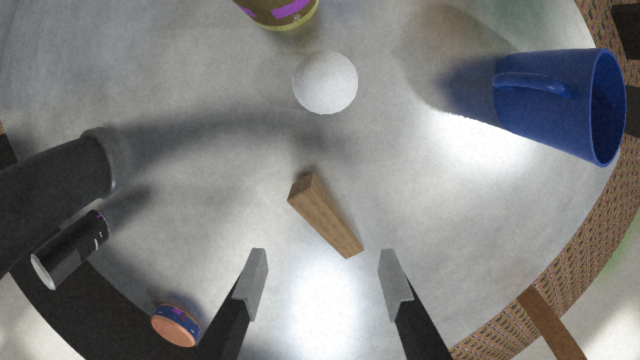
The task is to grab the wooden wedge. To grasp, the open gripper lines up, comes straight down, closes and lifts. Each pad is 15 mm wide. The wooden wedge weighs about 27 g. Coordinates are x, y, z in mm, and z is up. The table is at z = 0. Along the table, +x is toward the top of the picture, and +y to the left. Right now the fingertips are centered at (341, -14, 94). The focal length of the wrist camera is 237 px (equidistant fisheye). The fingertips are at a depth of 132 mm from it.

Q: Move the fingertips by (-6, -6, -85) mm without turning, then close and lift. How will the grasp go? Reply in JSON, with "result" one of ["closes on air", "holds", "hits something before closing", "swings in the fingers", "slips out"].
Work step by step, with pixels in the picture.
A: Open fingertips: (294, 206) and (366, 206)
Their height above the table: 10 mm
Way in: clear.
The fingers overlap it by 23 mm from their tips.
Width at the pads: 32 mm
Once gripped, the pads press on it head-on.
Weight: about 27 g
Center of mass: (323, 214), 8 mm horizontally from the middle of where it's gripped
The pads can hold that.
Answer: {"result": "holds"}
